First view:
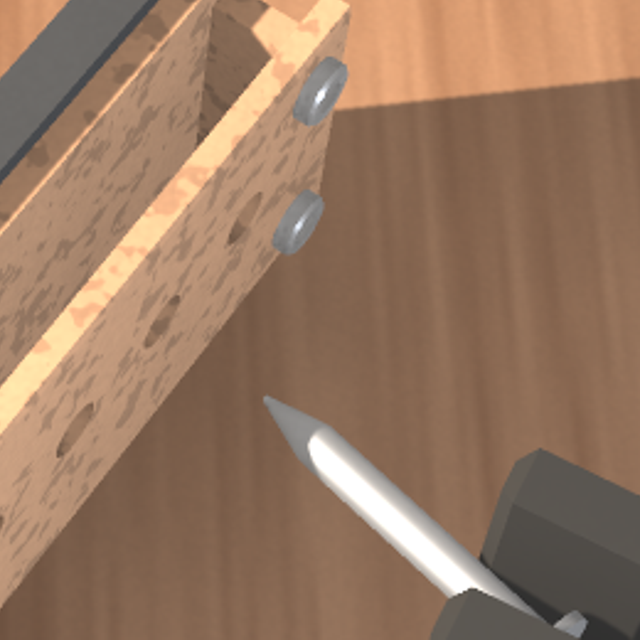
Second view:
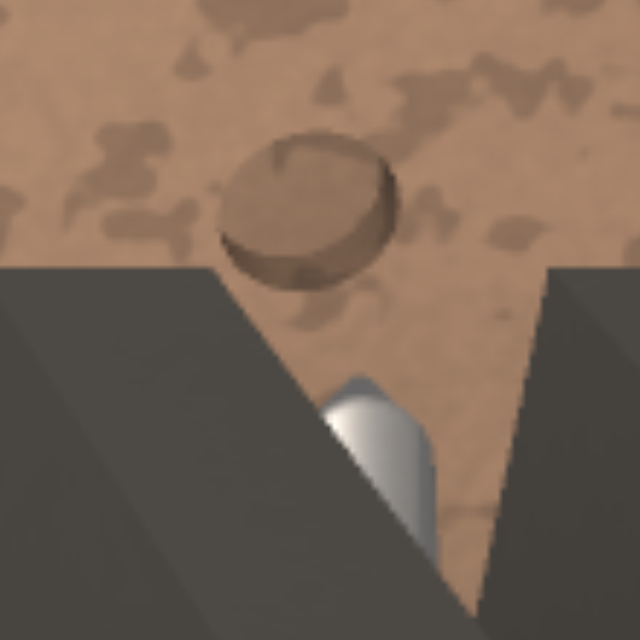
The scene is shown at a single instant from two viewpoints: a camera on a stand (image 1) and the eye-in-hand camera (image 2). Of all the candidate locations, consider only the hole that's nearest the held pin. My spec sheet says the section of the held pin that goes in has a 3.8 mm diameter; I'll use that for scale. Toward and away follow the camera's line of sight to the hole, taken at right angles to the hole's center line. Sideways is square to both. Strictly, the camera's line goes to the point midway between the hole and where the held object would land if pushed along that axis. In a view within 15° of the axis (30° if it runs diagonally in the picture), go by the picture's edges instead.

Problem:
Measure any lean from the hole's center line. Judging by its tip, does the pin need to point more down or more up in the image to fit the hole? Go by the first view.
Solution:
down
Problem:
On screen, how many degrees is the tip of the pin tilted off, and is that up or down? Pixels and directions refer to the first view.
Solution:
9°, up
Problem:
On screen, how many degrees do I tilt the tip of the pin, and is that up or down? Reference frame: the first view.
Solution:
9°, down
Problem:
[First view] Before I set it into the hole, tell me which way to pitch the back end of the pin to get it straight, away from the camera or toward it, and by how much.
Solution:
Away from the camera by 5°
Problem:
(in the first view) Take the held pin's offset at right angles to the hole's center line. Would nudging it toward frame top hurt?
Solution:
No
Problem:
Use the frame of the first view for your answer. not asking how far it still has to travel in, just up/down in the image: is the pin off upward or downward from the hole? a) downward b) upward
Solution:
a
